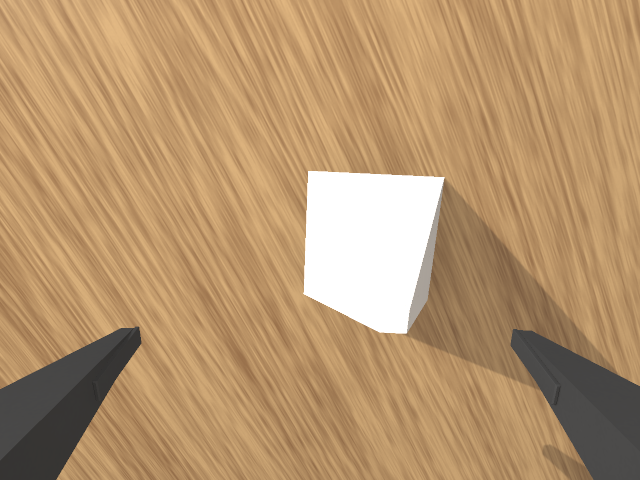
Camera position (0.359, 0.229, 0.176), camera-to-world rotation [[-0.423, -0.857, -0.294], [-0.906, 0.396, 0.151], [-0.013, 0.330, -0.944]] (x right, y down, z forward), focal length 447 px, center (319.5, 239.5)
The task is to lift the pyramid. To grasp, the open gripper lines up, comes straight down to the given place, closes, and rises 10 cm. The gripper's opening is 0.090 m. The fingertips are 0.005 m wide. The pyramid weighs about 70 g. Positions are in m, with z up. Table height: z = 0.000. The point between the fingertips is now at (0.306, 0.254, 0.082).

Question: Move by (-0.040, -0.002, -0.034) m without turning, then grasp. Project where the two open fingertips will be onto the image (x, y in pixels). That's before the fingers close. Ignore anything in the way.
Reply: (246, 371) and (510, 373)

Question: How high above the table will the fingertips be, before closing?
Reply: 0.047 m

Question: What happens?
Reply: The fingers miss it, and close on air.

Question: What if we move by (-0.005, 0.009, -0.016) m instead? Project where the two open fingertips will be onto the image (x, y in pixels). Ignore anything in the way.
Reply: (145, 329) and (462, 331)

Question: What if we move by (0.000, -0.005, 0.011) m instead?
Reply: (142, 351) and (554, 354)
